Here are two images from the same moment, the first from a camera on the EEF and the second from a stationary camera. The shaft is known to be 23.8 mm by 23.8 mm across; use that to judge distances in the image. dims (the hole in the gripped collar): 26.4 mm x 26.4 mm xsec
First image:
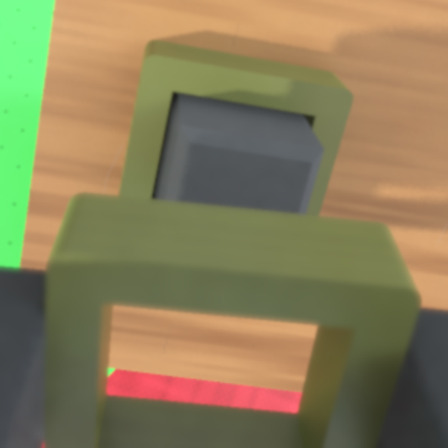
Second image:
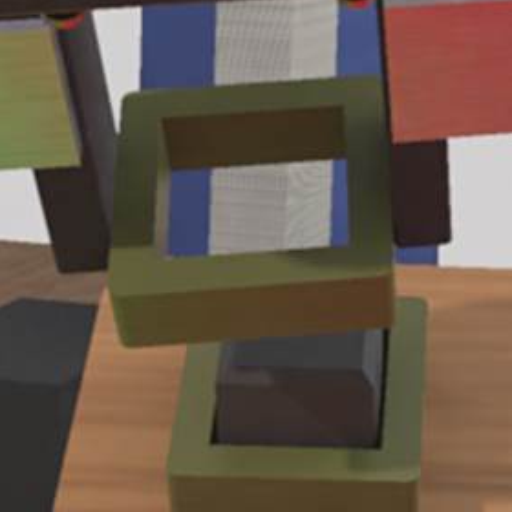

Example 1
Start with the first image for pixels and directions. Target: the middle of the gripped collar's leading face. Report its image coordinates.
x=213, y=330
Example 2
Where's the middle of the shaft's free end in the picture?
x=238, y=208
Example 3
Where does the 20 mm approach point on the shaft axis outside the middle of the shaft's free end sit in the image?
x=257, y=282
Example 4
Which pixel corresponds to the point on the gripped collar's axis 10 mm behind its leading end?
x=214, y=395
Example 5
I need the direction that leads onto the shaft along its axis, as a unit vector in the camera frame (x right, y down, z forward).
[-0.04, -0.32, 0.95]
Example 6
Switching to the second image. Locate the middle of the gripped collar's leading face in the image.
x=259, y=233
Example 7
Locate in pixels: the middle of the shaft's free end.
x=301, y=318
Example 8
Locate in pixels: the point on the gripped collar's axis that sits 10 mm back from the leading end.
x=253, y=187
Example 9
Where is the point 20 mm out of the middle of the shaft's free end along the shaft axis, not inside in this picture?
x=298, y=224
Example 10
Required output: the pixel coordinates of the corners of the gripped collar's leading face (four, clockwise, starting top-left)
x=132, y=145, x=386, y=127, x=398, y=328, x=118, y=351
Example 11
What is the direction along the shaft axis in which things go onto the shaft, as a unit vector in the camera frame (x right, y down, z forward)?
[-0.06, 0.79, 0.61]
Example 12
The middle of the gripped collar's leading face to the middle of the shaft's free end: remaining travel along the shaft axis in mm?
24 mm
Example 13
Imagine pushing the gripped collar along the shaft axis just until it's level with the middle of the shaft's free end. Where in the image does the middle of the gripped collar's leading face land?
x=264, y=345
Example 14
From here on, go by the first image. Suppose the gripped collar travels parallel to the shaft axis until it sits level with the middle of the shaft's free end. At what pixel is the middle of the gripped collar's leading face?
x=201, y=233
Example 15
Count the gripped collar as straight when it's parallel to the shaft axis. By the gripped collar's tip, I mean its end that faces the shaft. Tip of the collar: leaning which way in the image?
Right
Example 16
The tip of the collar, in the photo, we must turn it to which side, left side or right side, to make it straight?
left
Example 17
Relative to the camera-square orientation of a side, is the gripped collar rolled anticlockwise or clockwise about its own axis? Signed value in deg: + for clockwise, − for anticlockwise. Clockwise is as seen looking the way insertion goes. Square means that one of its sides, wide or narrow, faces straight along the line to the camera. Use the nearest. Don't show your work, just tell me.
7.5
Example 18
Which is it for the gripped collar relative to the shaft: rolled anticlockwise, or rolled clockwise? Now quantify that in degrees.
Anticlockwise, 5.4 degrees
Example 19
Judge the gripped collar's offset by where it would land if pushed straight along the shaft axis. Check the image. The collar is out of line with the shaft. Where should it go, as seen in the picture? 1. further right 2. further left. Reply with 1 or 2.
1
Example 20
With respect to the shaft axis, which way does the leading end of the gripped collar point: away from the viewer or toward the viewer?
Toward
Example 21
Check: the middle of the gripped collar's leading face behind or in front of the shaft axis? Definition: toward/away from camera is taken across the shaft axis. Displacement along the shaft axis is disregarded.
Behind
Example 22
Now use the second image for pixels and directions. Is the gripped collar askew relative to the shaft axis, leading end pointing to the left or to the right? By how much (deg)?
Right, 3.6 degrees
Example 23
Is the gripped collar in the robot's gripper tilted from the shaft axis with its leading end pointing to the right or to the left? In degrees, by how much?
Right, 3.6 degrees
